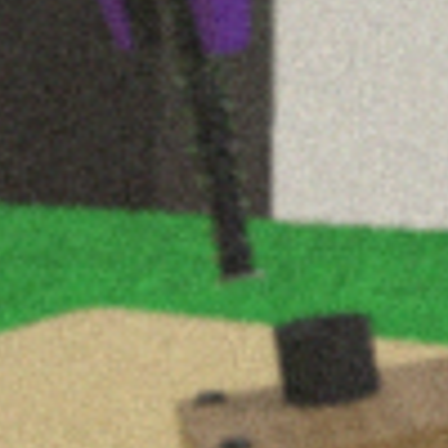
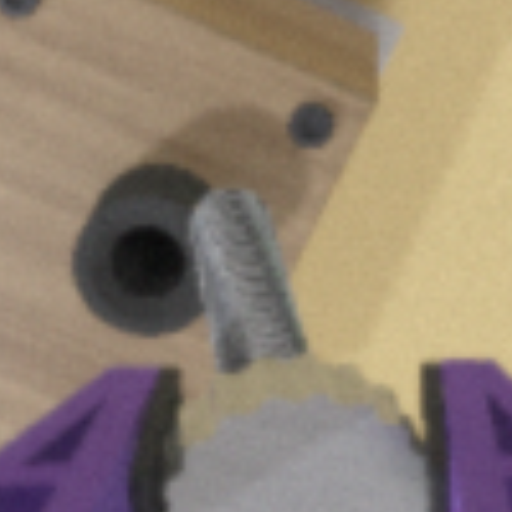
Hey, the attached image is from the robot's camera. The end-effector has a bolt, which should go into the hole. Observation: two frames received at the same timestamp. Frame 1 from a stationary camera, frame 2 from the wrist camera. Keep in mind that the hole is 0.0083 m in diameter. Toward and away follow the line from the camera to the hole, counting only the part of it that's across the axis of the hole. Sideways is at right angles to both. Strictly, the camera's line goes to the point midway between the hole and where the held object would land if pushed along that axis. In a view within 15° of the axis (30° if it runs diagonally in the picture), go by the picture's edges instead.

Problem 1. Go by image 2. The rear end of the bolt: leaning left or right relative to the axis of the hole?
Right
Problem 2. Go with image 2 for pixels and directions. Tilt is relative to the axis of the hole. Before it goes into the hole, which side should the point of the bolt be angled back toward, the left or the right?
It should be angled back toward the right.
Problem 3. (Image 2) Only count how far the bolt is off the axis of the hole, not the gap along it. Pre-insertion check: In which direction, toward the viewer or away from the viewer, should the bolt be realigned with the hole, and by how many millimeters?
Away from the viewer, 10.5 mm
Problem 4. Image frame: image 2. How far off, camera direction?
10.5 mm too close to the camera.
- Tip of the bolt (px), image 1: [239, 280]
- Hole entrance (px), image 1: [321, 323]
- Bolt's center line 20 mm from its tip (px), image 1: [215, 153]
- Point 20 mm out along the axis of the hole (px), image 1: [301, 198]
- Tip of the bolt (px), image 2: [230, 222]
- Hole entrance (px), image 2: [145, 267]
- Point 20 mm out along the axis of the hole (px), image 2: [116, 342]
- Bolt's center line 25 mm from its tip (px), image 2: [257, 336]
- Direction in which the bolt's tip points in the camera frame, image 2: [-0.19, -0.49, 0.85]
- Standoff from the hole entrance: 7.8 mm
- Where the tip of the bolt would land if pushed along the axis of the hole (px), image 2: [237, 198]
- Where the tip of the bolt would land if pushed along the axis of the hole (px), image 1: [247, 328]
